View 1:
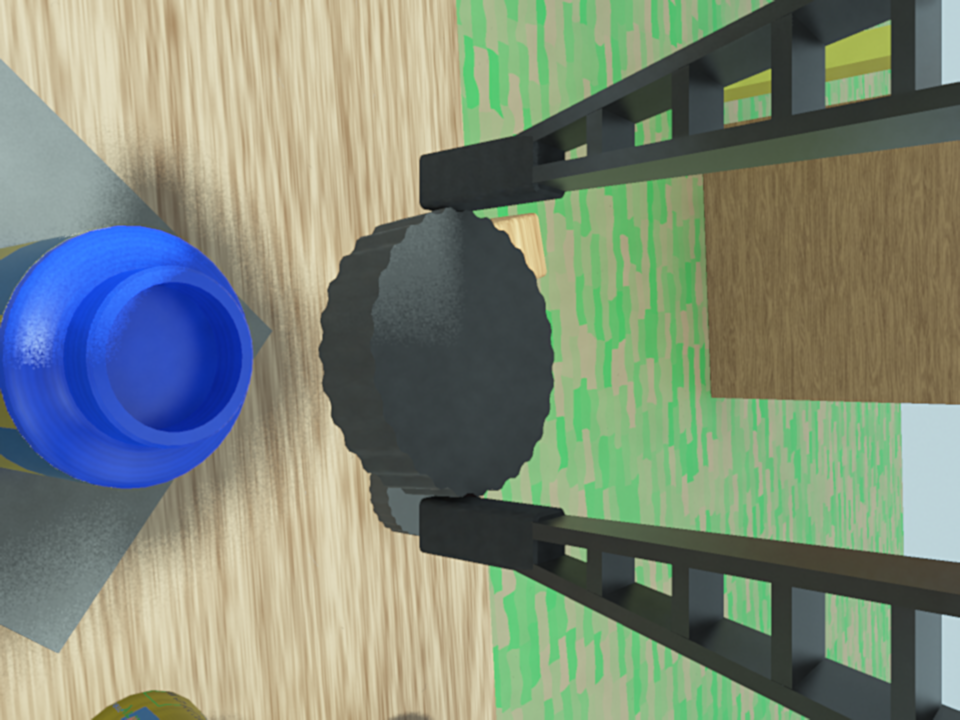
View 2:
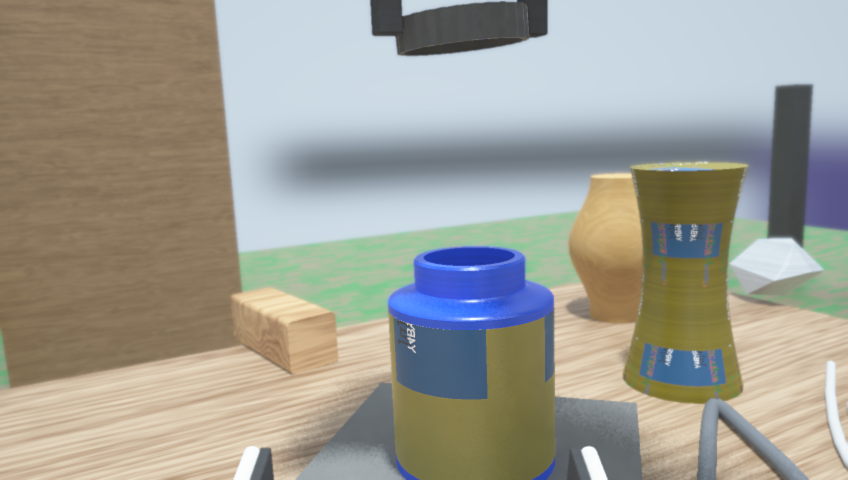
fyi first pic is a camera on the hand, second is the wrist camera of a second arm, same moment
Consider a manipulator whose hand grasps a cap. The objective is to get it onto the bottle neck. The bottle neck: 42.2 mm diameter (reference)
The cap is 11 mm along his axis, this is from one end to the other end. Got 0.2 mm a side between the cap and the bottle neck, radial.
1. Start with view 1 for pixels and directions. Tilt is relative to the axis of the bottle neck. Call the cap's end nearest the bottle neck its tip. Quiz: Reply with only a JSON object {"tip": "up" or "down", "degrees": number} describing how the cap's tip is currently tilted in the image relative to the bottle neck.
{"tip": "down", "degrees": 4}
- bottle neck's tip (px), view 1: (178, 357)
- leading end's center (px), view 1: (424, 356)
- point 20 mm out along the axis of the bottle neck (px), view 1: (230, 356)
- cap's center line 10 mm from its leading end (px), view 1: (469, 352)
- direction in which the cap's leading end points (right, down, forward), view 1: [-0.78, 0.07, 0.62]
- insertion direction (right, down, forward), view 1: [-0.78, 0.00, 0.62]
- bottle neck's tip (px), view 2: (468, 256)
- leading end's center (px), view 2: (462, 47)
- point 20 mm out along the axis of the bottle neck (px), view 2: (467, 203)
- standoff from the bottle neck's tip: 76.4 mm
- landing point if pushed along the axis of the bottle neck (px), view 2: (469, 255)
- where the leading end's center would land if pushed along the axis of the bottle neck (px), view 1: (178, 357)
